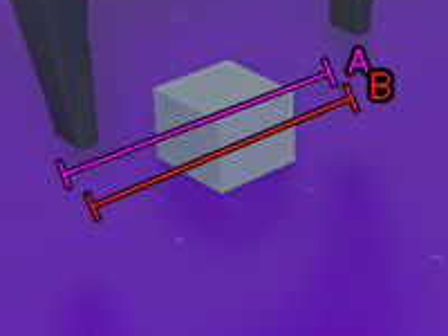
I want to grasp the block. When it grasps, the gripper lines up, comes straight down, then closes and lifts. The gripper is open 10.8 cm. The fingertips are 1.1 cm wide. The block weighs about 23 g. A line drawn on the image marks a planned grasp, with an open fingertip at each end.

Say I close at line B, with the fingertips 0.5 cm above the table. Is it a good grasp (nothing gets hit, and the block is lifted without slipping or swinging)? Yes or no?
Yes
